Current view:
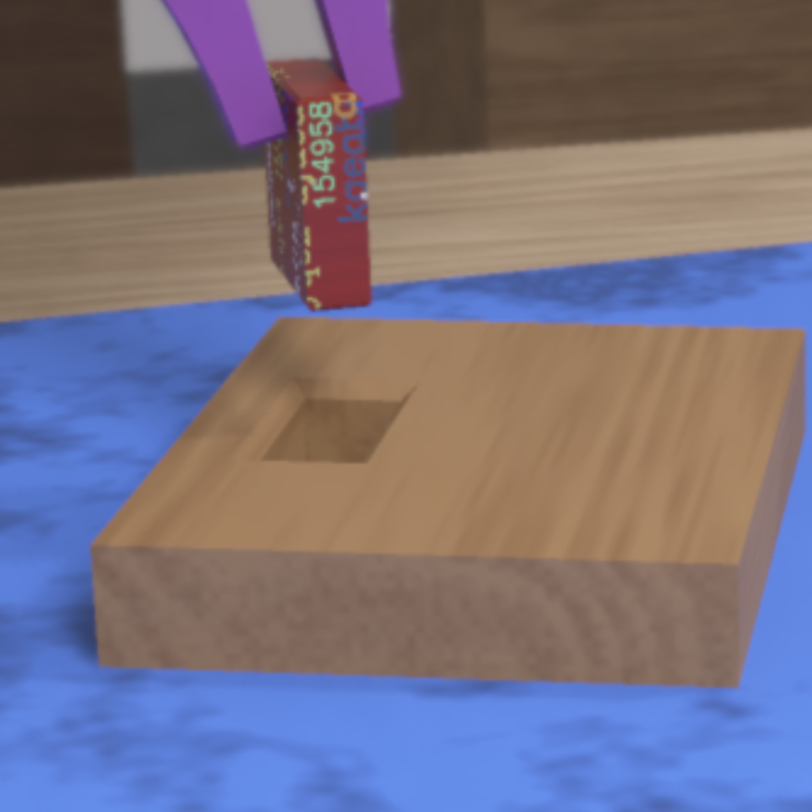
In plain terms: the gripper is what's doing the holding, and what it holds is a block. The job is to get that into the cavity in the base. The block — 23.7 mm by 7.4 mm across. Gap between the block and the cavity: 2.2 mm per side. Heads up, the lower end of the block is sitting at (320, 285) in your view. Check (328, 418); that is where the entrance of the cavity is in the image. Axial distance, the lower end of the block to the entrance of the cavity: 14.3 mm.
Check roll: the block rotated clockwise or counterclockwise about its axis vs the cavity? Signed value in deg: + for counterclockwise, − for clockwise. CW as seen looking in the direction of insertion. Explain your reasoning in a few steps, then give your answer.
Across its lower end, its midline runs from (293, 287) to (346, 282)
Matched to the cavity, that would run from (293, 284) to (346, 285)
So it's rolled about 23° counterclockwise
So: 23

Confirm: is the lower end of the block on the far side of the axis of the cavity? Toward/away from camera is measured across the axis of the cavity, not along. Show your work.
Lower end at (320, 285), cavity at (328, 418)
Gap along the axis ≈ 14.3 mm
Pushed straight in, it lands at (325, 401)
Its miss has a component of 17.4 px away from the camera
Scale that way ≈ 2.51 px/mm
Offset = 17.4 / 2.51 = 6.9 mm
So: yes

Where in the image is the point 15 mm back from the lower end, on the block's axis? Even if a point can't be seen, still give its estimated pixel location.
(314, 159)

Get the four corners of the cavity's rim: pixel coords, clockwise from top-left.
(304, 382), (400, 385), (353, 457), (250, 454)

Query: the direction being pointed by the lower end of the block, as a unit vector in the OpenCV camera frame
[0.01, 0.94, 0.34]

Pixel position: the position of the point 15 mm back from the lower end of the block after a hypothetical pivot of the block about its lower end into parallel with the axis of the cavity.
(314, 159)
